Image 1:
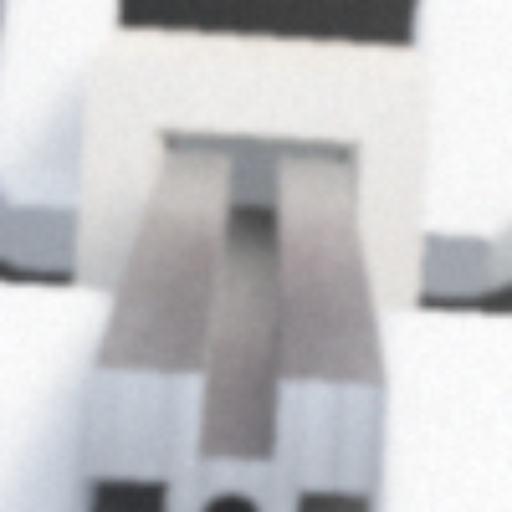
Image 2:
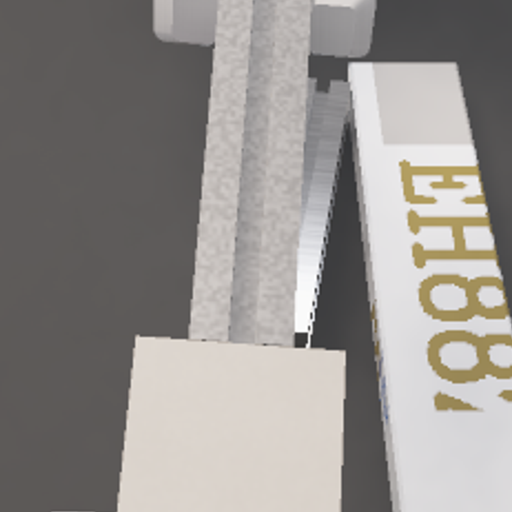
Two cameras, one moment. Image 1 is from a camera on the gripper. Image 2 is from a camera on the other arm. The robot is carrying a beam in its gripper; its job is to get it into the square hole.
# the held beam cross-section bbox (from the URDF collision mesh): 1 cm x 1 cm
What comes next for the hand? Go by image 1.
It's lined up and straight, so push it straight in.
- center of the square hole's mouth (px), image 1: (250, 238)
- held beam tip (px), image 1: (249, 245)
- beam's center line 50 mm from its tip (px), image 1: (237, 432)
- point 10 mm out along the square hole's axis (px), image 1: (248, 265)
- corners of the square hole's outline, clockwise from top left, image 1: (163, 140), (349, 152), (336, 336), (151, 324)
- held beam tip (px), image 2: (239, 364)
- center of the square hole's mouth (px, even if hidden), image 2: (238, 387)
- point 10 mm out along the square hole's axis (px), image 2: (244, 297)
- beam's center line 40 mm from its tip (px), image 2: (262, 41)
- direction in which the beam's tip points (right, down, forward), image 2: [-0.04, 0.91, -0.41]
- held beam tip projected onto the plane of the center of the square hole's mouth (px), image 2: (238, 387)
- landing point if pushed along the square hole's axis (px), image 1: (250, 238)
